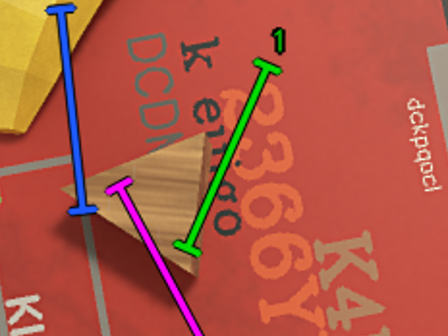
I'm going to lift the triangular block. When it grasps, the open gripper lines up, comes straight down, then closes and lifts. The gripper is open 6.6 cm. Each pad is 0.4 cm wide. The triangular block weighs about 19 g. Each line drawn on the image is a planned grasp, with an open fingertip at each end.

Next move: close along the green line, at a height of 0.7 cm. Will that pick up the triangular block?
No.
